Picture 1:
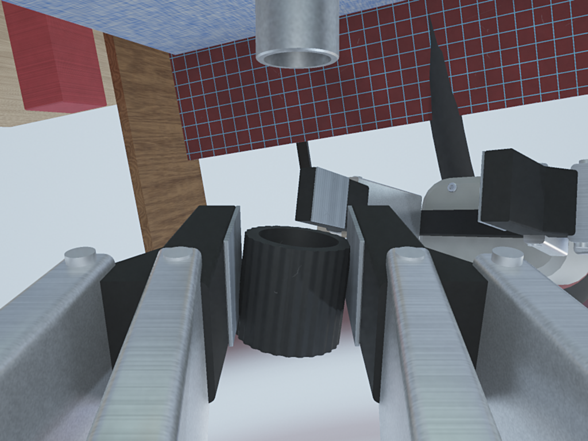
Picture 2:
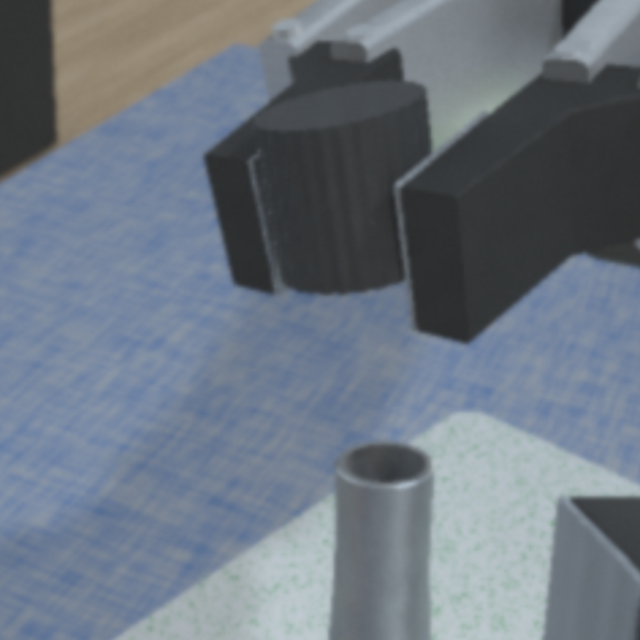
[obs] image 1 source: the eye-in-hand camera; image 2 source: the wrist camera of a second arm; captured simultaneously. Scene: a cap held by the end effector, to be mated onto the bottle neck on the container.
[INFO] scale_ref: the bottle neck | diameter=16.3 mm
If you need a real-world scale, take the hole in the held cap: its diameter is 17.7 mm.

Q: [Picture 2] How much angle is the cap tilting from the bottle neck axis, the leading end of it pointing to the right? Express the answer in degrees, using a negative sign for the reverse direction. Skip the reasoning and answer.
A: 8
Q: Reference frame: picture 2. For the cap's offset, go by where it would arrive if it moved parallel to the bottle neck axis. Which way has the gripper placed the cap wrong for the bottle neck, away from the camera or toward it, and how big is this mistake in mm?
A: Toward the camera, 6.6 mm.
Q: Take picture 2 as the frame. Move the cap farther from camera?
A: Yes
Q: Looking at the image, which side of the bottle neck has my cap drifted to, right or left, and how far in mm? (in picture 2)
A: Left, 4.3 mm
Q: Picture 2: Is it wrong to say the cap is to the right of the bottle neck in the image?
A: Yes
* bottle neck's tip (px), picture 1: (297, 60)
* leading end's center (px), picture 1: (298, 237)
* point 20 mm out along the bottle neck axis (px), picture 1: (297, 162)
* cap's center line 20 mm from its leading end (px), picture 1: (288, 323)
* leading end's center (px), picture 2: (360, 263)
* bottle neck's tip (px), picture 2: (384, 462)
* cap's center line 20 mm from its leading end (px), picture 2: (341, 123)
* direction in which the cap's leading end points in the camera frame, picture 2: [0.20, 0.84, 0.50]
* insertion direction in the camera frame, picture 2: [0.06, 0.85, 0.52]
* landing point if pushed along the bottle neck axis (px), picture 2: (357, 481)
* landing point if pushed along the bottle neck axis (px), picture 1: (298, 68)
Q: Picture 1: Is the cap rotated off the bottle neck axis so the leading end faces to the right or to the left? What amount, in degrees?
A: right, 7°
